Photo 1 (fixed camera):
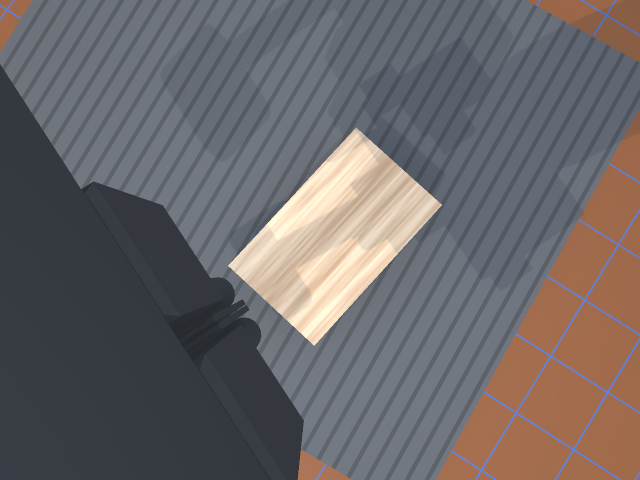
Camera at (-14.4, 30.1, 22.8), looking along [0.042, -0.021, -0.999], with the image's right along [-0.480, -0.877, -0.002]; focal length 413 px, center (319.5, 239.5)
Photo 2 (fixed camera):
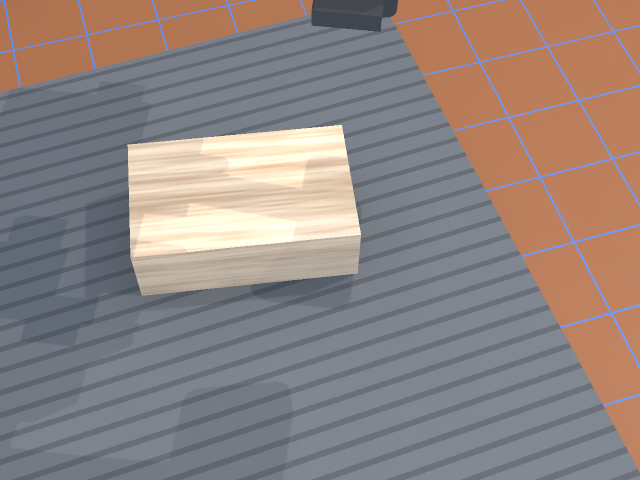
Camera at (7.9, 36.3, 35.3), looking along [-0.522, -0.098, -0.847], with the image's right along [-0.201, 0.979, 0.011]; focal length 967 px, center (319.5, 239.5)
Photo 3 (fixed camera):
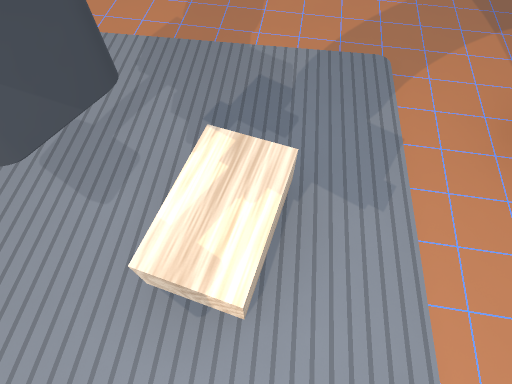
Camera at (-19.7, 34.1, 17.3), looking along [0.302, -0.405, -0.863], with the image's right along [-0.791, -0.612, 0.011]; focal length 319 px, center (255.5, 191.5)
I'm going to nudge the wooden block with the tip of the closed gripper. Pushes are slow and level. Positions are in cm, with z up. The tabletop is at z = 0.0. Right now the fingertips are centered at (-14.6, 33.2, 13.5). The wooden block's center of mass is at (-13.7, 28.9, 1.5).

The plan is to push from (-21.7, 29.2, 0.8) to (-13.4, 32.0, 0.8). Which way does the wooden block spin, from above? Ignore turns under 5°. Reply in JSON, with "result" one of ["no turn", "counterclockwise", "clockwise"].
{"result": "clockwise"}
